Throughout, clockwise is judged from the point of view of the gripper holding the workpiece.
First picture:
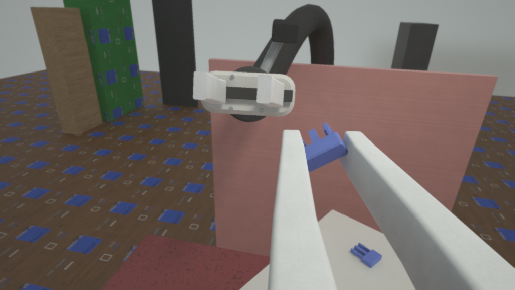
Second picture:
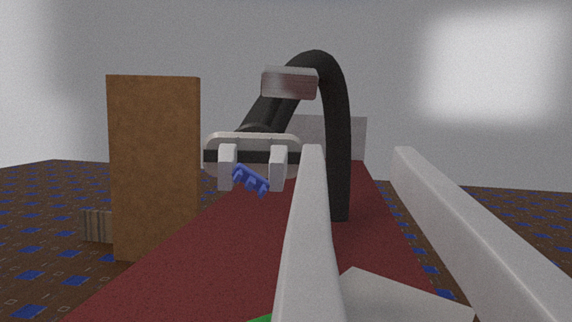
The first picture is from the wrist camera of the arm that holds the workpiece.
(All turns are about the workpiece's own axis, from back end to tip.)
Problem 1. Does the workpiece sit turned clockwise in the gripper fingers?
no
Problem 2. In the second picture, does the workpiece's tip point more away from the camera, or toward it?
toward
